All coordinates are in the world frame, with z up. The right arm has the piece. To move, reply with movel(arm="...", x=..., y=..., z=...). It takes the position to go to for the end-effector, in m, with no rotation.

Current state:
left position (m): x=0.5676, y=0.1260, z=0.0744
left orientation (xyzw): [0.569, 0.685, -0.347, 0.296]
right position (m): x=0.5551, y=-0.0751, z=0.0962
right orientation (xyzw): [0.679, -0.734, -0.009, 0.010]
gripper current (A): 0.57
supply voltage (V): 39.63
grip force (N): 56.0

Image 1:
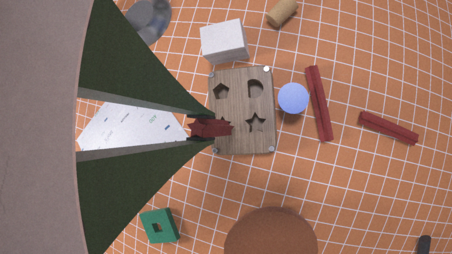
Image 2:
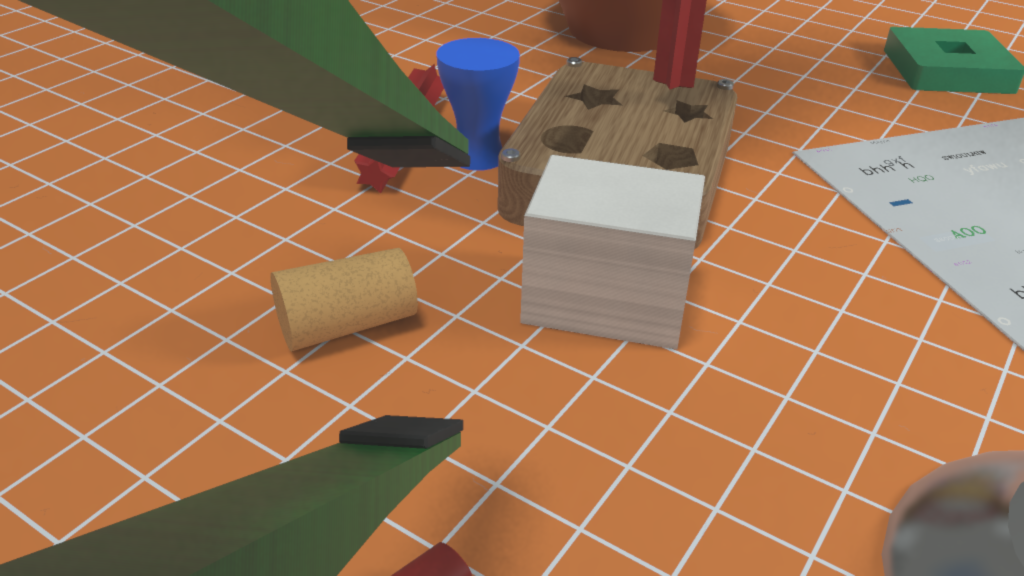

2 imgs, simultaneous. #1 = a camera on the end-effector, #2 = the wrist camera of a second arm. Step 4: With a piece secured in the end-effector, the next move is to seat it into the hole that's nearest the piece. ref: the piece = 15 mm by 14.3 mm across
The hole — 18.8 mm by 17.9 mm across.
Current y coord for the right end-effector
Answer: -0.0751
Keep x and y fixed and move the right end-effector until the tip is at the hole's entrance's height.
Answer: movel(arm="right", x=0.5551, y=-0.0751, z=0.0879)
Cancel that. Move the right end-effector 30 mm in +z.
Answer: movel(arm="right", x=0.5551, y=-0.0751, z=0.1262)
